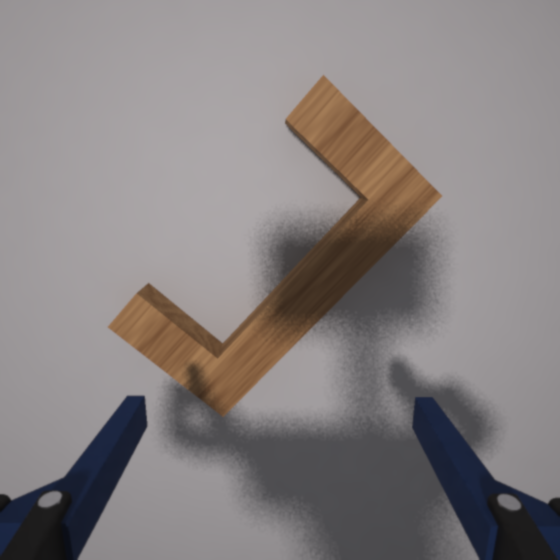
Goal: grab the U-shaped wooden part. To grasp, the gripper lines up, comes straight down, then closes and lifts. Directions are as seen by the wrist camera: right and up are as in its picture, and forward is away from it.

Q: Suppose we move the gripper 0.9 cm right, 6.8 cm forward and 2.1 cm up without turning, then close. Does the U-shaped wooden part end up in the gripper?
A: No.

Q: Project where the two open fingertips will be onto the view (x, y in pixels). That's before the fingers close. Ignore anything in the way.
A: [208, 327] and [387, 328]

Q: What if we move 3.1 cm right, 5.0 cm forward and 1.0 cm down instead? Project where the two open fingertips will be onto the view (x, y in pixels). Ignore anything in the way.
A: [249, 399] and [447, 400]

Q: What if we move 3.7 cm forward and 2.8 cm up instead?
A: [174, 319] and [385, 320]
